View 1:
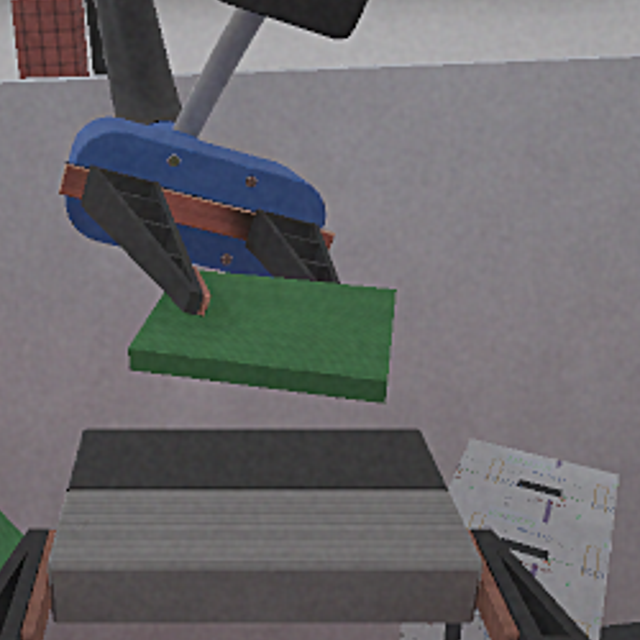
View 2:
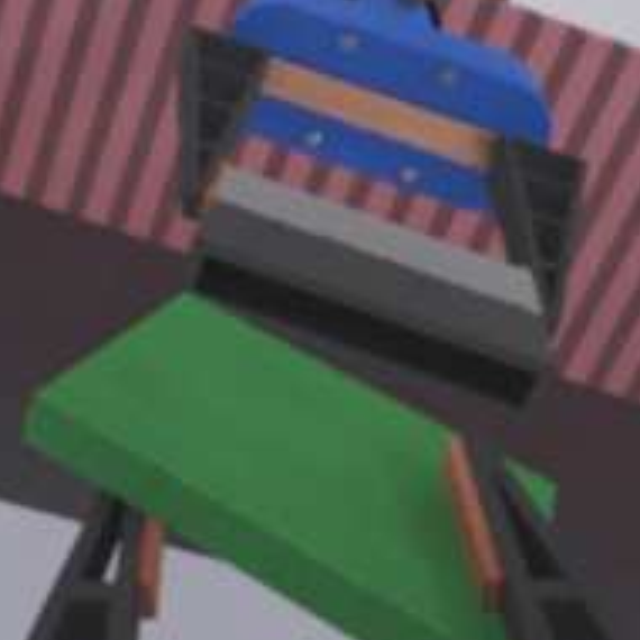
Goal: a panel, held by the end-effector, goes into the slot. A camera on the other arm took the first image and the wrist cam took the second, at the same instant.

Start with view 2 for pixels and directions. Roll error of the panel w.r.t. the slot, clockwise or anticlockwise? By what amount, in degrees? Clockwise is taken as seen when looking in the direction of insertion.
clockwise, 1 degree
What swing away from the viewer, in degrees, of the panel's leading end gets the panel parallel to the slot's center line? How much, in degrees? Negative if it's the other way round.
-10
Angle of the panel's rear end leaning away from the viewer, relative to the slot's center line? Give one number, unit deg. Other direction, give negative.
-10
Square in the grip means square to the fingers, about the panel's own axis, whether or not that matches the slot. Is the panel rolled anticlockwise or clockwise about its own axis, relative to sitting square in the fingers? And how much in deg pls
clockwise, 21 degrees
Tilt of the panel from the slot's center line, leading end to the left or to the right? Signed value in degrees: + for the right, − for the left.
+13
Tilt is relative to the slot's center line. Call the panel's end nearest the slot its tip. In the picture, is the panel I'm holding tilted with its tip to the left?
No
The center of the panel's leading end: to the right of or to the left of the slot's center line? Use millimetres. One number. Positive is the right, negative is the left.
-0.8
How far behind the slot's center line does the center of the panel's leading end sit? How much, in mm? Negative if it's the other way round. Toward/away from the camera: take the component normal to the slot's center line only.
-4.0
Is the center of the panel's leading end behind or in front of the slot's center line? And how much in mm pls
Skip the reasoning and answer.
in front, 4.0 mm
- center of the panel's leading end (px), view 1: (252, 375)
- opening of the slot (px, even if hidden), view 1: (251, 456)
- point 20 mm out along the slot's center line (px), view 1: (246, 407)
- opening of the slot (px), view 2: (362, 331)
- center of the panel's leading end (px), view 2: (352, 400)
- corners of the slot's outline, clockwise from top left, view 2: (204, 254), (539, 374), (522, 409), (191, 290)
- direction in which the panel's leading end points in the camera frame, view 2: [0.36, -0.10, 0.93]
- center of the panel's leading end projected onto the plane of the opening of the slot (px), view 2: (359, 312)
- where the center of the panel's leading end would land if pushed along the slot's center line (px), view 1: (260, 442)
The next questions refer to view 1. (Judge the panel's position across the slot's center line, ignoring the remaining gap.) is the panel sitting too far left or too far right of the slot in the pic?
too far right
